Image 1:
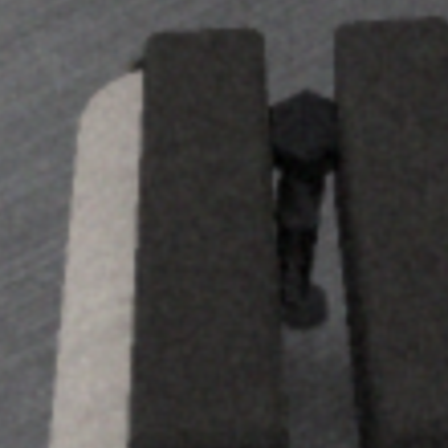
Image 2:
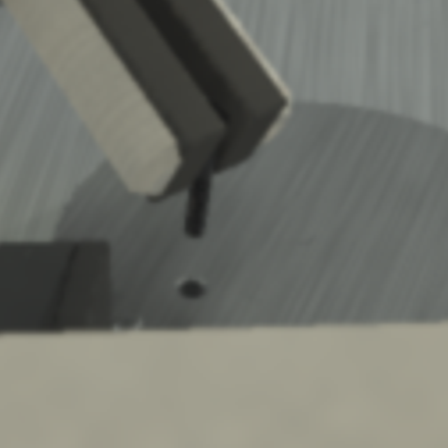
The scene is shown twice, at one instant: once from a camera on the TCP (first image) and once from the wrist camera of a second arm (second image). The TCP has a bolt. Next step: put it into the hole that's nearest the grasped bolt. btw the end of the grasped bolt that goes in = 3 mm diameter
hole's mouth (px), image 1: (302, 303)
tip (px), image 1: (288, 289)
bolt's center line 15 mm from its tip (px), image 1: (301, 186)
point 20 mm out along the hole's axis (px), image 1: (305, 210)
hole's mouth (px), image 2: (191, 287)
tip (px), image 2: (194, 231)
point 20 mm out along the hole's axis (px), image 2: (200, 175)
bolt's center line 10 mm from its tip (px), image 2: (201, 180)
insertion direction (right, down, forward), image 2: [-0.06, 0.85, 0.52]
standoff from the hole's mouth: 8.7 mm
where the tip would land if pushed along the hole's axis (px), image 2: (190, 278)
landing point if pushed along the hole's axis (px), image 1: (288, 324)

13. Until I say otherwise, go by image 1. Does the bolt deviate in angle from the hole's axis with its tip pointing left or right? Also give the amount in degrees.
left, 2.9 degrees

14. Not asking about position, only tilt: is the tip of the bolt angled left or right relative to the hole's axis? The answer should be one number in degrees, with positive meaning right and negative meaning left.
-2.9

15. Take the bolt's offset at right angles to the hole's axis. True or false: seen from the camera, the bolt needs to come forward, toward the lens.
False

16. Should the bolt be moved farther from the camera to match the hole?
Yes

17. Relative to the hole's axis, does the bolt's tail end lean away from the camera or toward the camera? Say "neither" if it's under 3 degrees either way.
away

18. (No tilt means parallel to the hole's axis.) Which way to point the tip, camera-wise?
Away from the camera.
